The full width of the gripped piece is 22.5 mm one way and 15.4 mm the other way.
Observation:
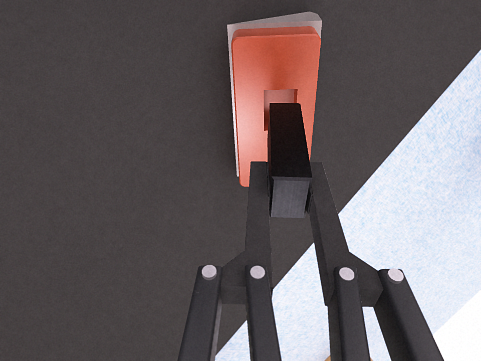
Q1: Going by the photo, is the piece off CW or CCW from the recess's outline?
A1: It's off 2.8° CW.
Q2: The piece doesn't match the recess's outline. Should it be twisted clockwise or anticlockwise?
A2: anticlockwise
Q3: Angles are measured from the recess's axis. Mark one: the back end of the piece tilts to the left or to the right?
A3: left
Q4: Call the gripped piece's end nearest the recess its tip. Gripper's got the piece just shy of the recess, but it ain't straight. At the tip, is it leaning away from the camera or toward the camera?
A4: Toward
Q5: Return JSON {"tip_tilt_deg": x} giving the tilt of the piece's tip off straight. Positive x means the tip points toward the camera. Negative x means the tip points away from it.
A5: {"tip_tilt_deg": 3.6}
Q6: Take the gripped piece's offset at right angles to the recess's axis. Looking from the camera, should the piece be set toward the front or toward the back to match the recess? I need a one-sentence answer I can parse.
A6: It should be set toward the back.
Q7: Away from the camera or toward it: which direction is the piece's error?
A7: Toward the camera.
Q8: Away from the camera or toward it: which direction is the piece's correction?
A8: Away from the camera.
